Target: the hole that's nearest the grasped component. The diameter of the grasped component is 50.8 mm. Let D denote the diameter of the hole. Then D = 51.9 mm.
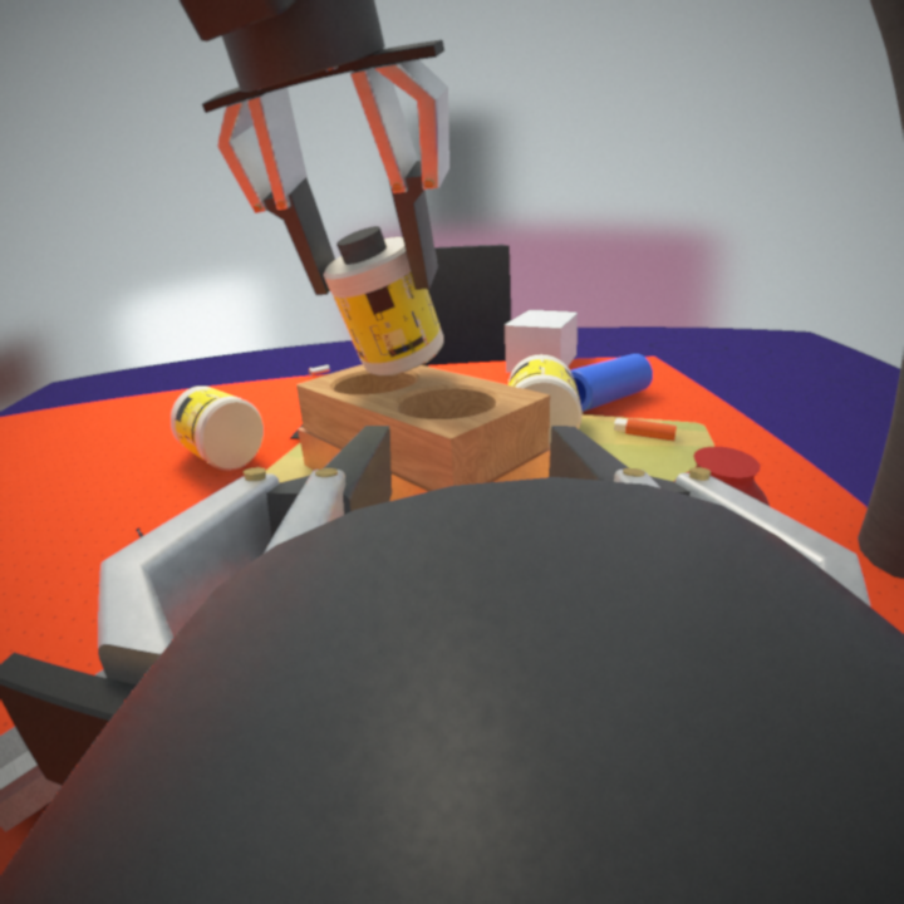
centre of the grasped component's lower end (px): (404, 353)
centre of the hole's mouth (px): (374, 380)
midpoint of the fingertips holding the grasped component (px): (375, 280)
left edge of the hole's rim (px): (333, 384)
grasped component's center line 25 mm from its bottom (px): (390, 317)
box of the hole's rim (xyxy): [333, 369, 416, 393]
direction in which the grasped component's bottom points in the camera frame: [0.28, 0.73, 0.62]
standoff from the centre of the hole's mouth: 16 mm
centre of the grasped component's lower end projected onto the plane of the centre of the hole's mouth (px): (406, 378)
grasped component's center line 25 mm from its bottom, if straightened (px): (400, 312)

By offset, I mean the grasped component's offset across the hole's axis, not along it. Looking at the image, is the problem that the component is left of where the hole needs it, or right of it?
It's right of it.

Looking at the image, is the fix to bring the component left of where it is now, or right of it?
The fix is to bring it left.

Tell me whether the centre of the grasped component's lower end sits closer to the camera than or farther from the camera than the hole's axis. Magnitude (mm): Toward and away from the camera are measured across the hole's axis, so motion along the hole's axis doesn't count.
Can't tell exactly from this view: somewhere between 13 mm closer and 1 mm closer. I'd look again from closer, or from another side.

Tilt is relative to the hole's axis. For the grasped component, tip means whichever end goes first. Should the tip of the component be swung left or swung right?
It should be swung left.

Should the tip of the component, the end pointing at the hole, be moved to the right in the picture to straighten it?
No

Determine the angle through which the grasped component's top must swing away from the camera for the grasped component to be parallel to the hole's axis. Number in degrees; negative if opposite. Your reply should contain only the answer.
13

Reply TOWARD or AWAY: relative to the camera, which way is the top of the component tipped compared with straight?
TOWARD
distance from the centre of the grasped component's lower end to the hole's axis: 20 mm
